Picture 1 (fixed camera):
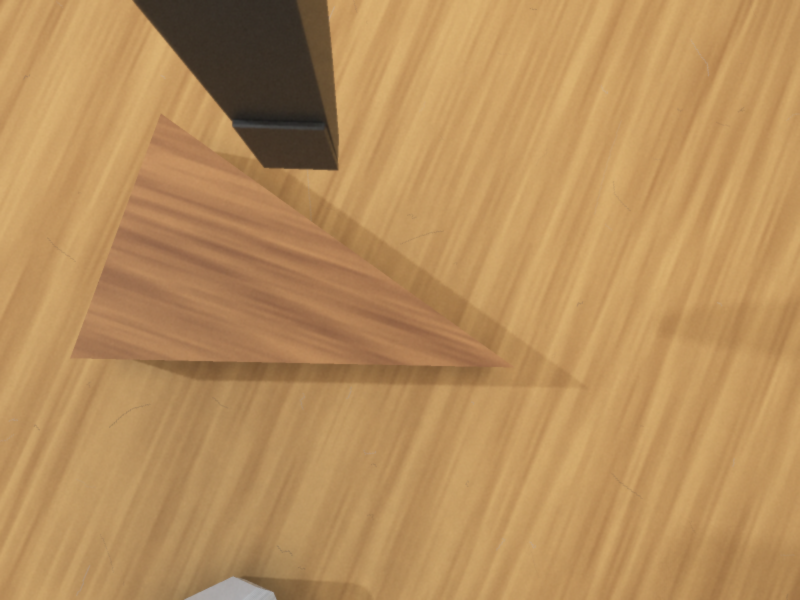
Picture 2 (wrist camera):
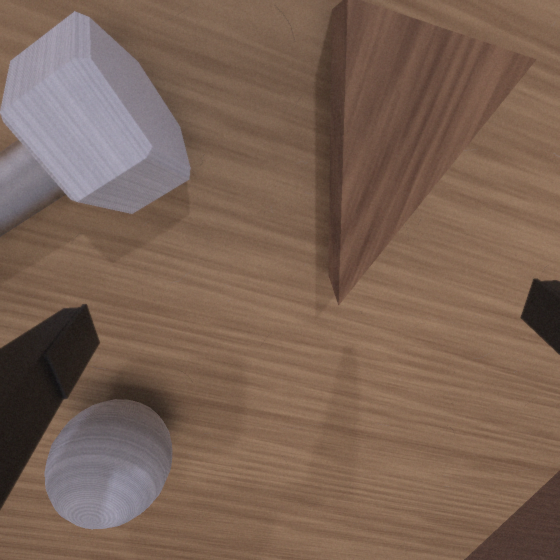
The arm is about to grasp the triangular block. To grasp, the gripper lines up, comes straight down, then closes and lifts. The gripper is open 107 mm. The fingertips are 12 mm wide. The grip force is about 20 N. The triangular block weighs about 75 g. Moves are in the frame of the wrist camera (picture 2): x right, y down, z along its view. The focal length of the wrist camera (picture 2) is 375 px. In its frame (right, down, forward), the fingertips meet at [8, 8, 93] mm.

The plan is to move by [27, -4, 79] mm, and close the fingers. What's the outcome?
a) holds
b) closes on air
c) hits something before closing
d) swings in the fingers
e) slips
b

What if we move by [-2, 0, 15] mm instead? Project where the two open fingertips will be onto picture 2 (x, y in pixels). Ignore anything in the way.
[115, 317] and [486, 295]
